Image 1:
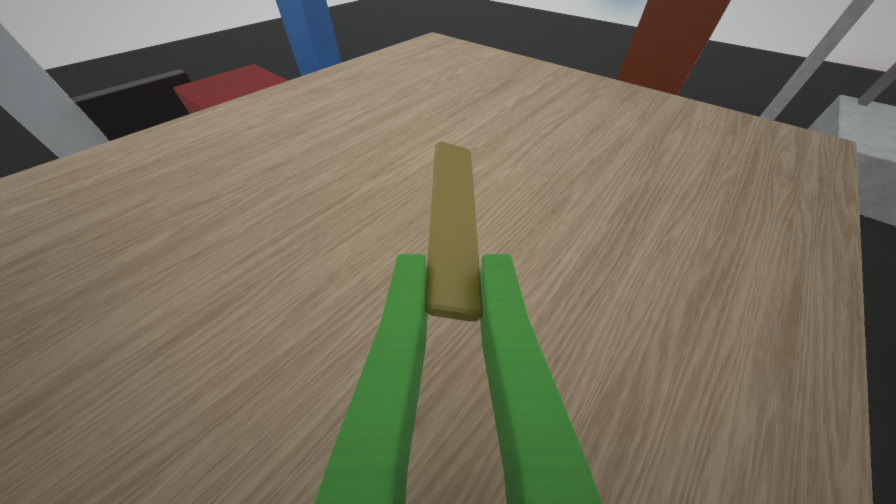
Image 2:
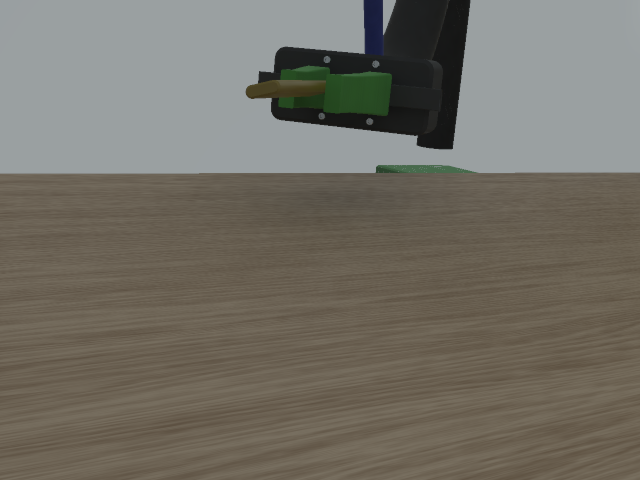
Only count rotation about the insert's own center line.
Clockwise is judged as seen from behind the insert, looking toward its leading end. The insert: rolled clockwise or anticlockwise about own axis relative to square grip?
clockwise
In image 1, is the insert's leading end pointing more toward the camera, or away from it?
away
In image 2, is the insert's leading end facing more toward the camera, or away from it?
toward
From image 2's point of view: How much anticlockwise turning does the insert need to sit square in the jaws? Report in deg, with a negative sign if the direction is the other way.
-17.3
